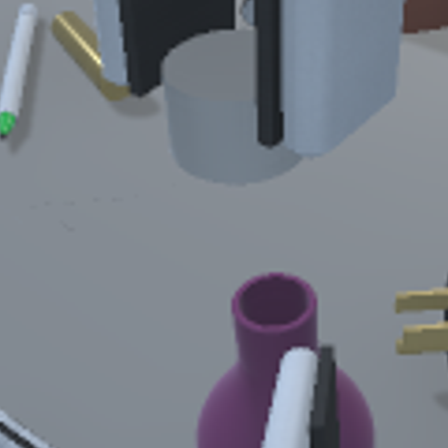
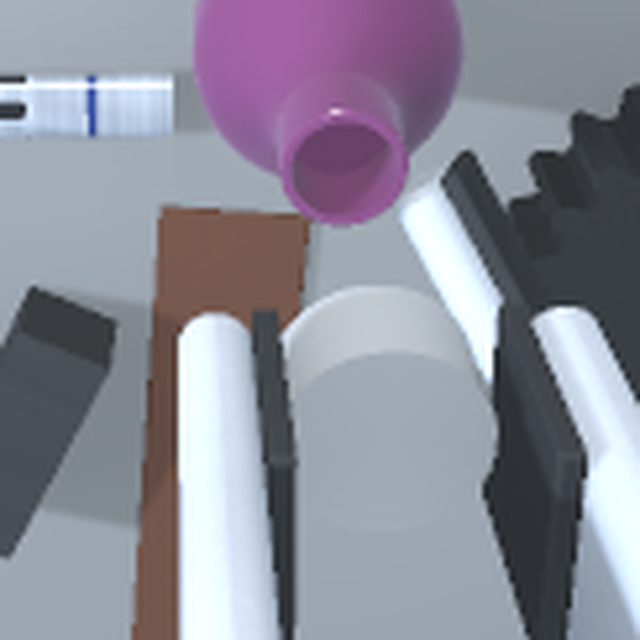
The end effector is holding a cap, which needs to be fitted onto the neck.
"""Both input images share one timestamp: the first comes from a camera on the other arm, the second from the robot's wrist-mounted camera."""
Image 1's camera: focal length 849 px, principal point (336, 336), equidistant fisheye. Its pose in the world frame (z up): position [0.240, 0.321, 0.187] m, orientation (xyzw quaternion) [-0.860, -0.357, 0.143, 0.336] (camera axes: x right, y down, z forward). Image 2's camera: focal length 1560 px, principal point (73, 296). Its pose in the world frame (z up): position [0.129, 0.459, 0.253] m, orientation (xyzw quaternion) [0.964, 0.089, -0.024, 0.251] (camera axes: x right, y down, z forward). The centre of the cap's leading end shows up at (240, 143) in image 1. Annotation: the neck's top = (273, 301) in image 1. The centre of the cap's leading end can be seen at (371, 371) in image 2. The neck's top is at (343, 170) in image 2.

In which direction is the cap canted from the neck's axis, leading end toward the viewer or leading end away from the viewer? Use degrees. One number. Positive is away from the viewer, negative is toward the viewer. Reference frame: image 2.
+0.5

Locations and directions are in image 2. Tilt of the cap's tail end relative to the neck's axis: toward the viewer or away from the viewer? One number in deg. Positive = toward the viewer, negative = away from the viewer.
+0.5
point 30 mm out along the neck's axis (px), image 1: (263, 160)
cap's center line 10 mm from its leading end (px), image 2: (383, 425)

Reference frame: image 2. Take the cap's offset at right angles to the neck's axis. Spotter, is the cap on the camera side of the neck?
No

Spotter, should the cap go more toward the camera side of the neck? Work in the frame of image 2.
Yes
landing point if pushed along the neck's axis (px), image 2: (348, 213)
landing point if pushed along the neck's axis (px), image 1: (257, 322)
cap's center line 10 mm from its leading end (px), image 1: (237, 83)
